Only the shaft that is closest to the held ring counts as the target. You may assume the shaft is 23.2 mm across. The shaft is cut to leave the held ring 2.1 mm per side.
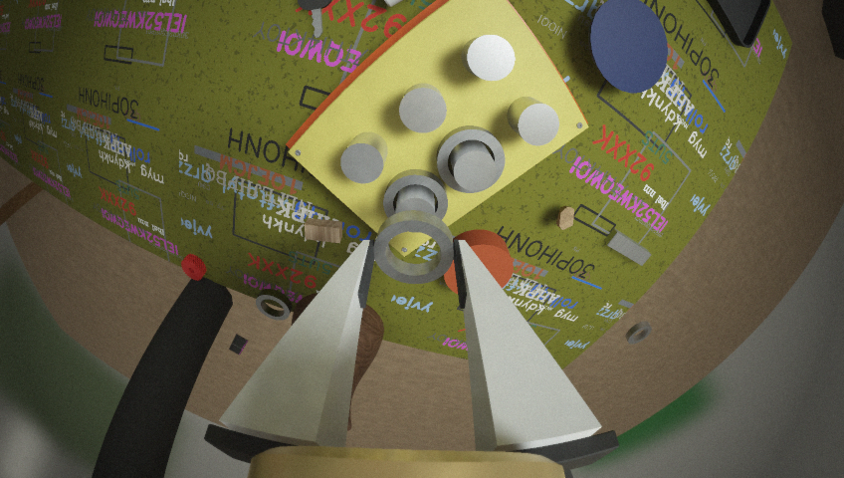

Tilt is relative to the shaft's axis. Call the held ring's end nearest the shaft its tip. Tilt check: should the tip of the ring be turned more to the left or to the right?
left
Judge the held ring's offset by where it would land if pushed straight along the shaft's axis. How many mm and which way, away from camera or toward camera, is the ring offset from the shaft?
2.7 mm away from the camera.
